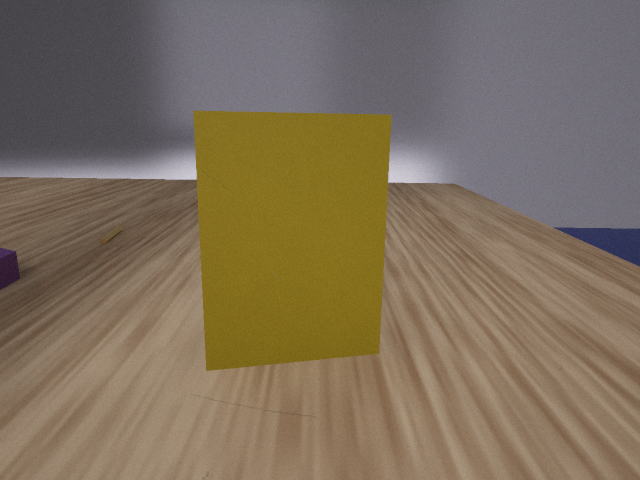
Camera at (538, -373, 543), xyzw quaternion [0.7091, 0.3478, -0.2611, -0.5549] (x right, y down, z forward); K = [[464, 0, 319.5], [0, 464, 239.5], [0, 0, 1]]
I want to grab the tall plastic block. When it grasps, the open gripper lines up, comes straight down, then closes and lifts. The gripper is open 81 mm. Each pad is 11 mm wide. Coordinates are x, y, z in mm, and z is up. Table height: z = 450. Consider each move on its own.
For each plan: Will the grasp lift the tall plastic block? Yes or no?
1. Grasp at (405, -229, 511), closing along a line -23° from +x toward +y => No
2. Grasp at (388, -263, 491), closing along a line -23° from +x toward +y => Yes
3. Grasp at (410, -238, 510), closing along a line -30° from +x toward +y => Yes
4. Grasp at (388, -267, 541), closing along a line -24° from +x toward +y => Yes
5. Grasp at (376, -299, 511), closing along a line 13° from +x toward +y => No
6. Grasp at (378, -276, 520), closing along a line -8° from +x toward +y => Yes
